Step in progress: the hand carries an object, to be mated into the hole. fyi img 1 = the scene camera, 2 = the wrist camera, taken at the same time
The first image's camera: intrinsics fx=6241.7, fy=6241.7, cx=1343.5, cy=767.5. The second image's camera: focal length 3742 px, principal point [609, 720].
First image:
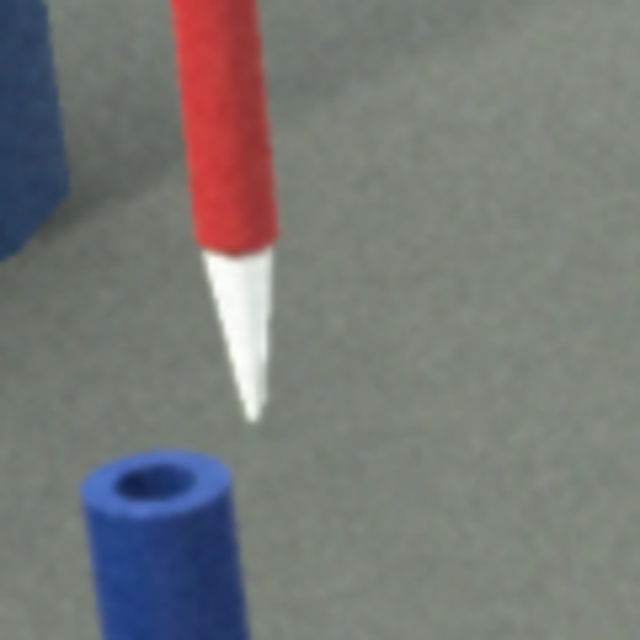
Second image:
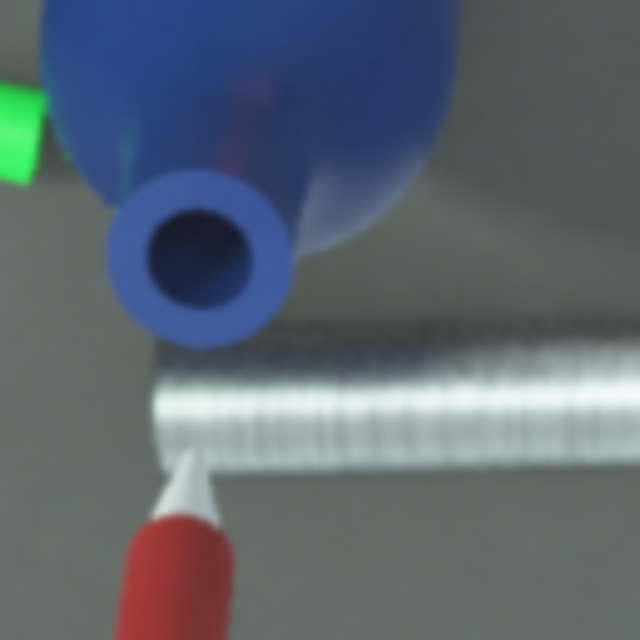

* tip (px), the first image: [255, 415]
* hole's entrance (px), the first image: [155, 483]
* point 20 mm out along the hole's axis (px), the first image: [126, 265]
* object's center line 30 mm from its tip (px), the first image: [221, 75]
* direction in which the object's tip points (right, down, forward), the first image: [0.01, 0.89, 0.45]
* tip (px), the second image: [194, 455]
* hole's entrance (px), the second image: [199, 259]
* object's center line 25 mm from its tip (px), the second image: [172, 627]
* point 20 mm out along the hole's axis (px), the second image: [171, 377]
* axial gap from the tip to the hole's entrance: 7.9 mm
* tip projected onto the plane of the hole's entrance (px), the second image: [204, 407]
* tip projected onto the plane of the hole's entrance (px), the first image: [265, 501]
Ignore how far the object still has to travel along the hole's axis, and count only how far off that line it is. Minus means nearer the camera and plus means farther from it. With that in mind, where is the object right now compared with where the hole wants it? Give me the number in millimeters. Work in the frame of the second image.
+10.4 mm
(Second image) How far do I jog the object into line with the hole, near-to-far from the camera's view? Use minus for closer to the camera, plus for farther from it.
-10.4 mm
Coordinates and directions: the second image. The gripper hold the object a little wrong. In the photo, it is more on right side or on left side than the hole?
Right side
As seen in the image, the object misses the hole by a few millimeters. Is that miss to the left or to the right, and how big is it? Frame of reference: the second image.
To the right, 2.5 mm
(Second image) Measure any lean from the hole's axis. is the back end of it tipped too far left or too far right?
right
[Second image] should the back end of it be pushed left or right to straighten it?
left
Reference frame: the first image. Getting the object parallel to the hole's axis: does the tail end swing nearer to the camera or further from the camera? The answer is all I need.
nearer
